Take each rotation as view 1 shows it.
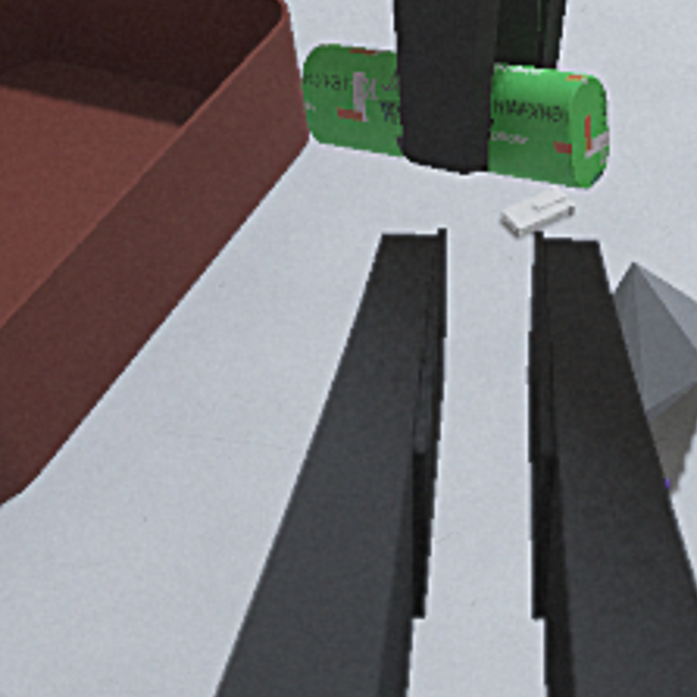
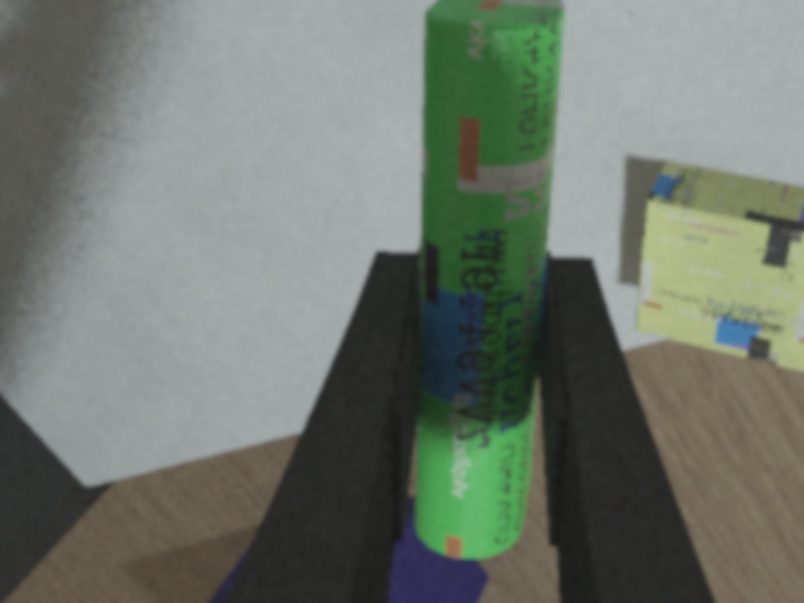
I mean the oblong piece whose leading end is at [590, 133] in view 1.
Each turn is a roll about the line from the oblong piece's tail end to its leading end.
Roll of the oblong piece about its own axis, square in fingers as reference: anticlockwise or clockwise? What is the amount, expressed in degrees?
8 degrees anticlockwise
